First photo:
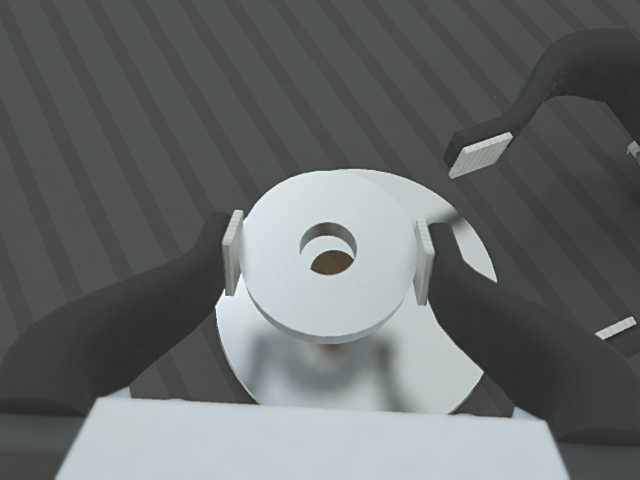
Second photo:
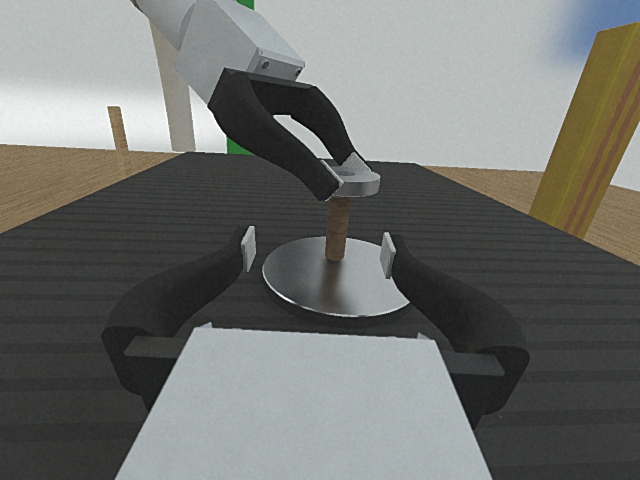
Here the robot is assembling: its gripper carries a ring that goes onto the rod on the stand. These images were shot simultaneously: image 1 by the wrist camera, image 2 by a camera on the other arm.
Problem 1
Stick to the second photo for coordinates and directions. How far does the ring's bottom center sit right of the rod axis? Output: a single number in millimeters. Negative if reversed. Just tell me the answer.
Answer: +1

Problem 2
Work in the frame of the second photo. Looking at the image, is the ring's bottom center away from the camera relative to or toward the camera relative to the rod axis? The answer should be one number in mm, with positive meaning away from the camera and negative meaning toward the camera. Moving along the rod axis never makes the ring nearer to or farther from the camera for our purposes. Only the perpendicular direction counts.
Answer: +2
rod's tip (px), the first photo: (334, 269)
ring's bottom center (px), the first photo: (327, 260)
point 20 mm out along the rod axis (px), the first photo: (337, 239)
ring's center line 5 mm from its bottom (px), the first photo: (327, 253)
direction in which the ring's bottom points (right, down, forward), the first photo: [-0.01, 0.40, 0.92]
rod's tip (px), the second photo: (340, 197)
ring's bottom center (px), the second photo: (342, 187)
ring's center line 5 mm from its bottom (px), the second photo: (343, 178)
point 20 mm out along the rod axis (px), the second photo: (343, 164)
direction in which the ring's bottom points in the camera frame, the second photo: [-0.06, 0.91, 0.42]
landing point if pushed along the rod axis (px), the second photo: (341, 196)
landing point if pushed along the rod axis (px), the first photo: (326, 269)
